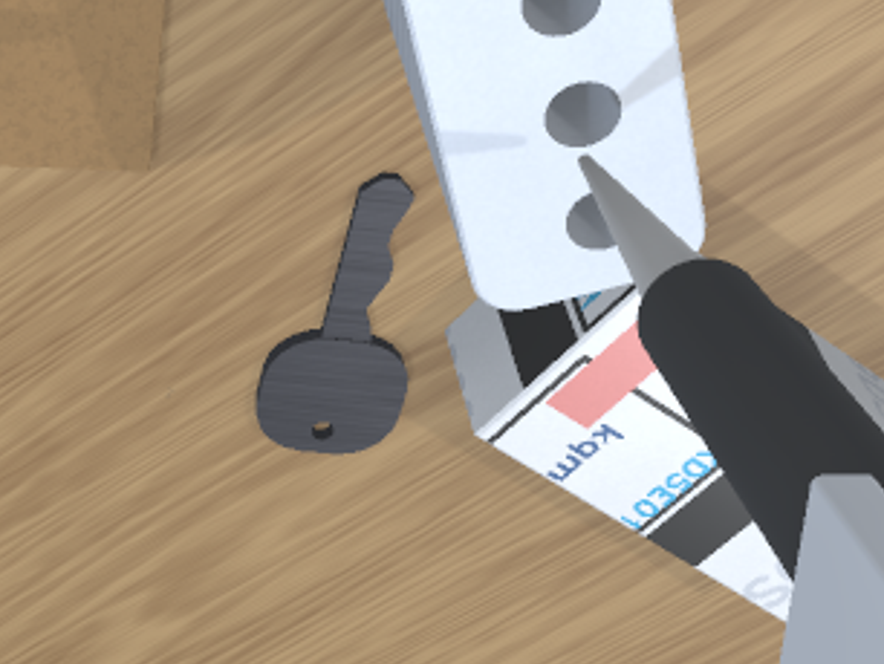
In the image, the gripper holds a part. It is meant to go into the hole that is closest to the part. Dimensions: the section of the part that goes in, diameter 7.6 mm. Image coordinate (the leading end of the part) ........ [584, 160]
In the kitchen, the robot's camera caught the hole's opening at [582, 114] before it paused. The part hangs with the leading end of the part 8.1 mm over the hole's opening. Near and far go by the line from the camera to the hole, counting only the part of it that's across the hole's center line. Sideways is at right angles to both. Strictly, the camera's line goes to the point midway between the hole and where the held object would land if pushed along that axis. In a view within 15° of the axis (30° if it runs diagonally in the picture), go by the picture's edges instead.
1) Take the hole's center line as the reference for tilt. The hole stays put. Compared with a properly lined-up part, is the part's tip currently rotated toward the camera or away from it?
The tip is rotated 16° away from the camera.
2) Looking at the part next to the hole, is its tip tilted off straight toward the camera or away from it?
Its tip is tilted off away from the camera.
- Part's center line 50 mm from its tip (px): [707, 327]
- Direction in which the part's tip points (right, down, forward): [0.04, -0.33, 0.94]
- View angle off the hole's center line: 35°
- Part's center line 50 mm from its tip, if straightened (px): [716, 461]
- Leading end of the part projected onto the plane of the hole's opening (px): [568, 122]
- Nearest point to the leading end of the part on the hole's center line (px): [600, 152]
